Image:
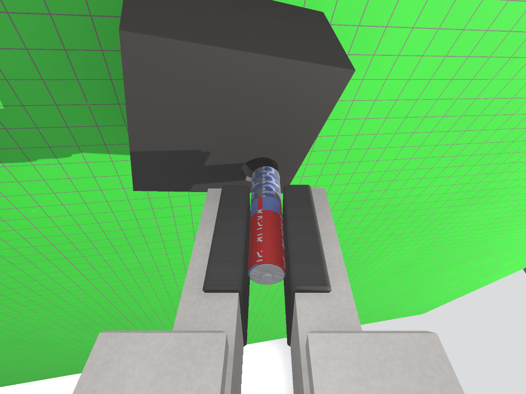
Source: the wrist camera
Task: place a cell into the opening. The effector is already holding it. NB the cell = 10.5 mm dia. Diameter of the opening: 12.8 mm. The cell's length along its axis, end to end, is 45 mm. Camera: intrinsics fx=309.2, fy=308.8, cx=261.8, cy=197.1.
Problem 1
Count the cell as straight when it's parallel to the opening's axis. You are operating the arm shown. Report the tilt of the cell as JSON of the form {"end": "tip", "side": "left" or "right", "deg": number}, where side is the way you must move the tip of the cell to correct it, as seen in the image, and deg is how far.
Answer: {"end": "tip", "side": "left", "deg": 8}

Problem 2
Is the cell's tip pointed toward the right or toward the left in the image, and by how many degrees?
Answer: Toward the right, 8°

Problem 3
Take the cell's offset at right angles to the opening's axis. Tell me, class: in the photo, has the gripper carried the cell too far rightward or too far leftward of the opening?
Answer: It has carried it too far rightward.

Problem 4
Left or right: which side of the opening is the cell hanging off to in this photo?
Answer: right

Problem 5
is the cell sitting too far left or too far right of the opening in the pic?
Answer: too far right

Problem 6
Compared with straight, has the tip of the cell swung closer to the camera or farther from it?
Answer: farther

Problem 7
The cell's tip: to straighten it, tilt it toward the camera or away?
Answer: Toward, by 17°.

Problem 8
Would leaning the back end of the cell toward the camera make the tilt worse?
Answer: Yes
